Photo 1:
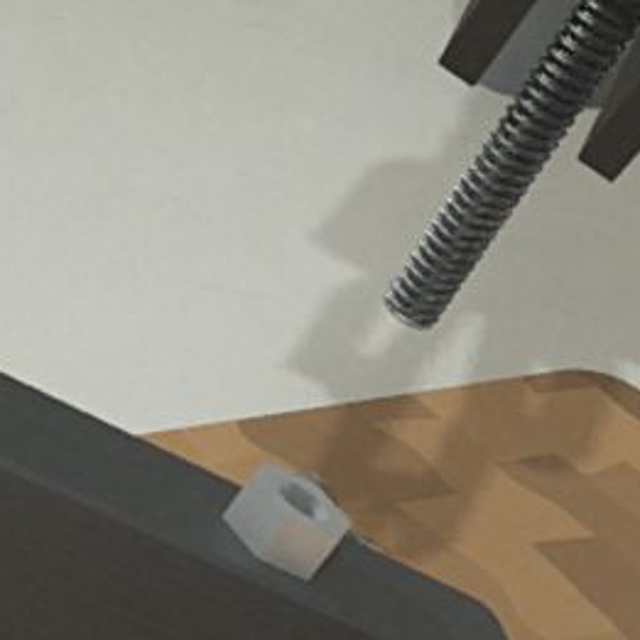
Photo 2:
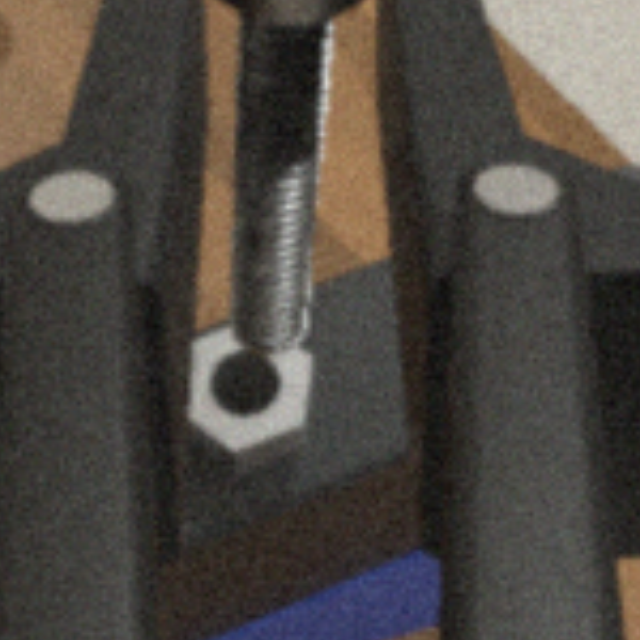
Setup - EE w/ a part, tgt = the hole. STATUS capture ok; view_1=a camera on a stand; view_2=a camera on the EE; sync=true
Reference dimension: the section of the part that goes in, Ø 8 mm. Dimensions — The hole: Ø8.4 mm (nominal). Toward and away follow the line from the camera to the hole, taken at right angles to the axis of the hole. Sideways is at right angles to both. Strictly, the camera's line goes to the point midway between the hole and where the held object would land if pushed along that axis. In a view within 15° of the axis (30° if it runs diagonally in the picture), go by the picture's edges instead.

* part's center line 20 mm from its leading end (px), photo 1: (493, 184)
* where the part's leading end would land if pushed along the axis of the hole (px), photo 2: (272, 431)

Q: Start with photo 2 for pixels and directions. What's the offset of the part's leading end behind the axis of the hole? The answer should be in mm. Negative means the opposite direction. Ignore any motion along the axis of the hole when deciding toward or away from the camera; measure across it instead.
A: -6.1

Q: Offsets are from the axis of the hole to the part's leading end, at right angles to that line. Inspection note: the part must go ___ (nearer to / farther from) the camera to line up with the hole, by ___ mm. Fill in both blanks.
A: Farther from, 6.1 mm

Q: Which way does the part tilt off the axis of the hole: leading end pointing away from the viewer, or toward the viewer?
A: toward

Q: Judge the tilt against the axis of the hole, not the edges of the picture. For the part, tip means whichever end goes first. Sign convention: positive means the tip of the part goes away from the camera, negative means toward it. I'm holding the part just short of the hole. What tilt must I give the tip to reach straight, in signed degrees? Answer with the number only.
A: 9.7
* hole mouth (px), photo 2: (245, 383)
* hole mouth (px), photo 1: (302, 500)
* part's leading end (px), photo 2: (267, 325)
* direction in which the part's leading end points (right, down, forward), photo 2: [-0.05, 0.71, 0.70]
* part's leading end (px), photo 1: (407, 312)
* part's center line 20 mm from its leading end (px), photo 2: (274, 195)
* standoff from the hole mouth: 27.3 mm
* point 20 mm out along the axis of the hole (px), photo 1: (390, 383)
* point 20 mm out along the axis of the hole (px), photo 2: (239, 304)

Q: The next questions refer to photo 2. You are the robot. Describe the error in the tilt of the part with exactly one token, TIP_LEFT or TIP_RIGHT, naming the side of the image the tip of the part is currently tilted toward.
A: TIP_LEFT
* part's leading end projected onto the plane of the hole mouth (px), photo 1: (289, 472)

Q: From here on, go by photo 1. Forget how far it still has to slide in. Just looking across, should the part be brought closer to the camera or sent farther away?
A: closer

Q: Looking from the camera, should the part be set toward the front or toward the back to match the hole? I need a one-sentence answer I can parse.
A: It should be set toward the front.

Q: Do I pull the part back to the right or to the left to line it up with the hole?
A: right

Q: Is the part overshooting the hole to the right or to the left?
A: left
